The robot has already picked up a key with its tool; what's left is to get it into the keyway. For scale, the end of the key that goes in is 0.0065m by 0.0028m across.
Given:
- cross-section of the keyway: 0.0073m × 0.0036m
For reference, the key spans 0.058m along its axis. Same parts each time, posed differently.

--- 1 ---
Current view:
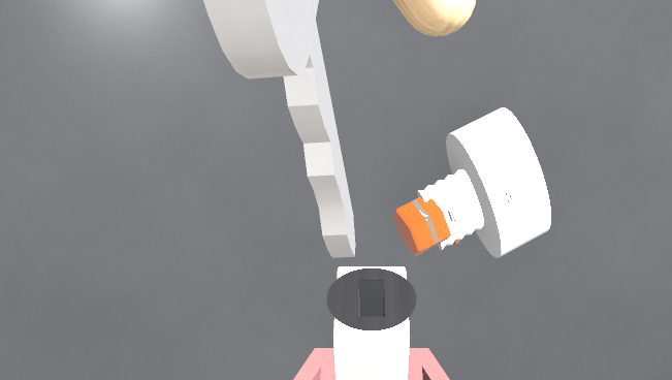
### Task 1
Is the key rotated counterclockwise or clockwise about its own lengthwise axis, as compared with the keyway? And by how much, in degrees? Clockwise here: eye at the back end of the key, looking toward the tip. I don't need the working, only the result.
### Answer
clockwise, 3°

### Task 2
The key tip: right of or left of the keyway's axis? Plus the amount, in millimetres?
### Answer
left, 3.5 mm

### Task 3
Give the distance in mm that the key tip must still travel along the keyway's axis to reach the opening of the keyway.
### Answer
11.7 mm

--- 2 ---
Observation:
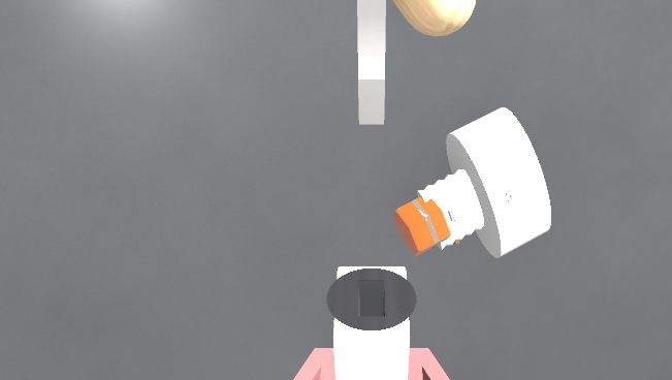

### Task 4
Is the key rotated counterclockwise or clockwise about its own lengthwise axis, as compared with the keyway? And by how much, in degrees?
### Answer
0°

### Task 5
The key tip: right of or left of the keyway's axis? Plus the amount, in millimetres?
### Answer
0.0 mm

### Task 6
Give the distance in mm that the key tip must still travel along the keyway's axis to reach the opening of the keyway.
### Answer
27.4 mm

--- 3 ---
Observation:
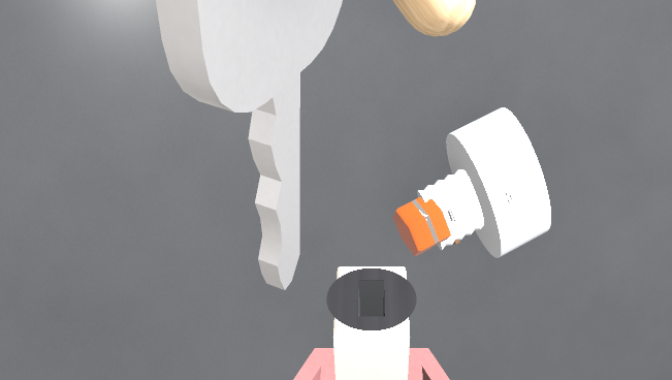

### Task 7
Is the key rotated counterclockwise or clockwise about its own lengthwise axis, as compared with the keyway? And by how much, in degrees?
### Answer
clockwise, 23°

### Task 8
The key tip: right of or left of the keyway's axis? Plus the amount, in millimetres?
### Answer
left, 12.4 mm

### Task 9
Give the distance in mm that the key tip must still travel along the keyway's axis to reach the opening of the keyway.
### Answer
3.3 mm
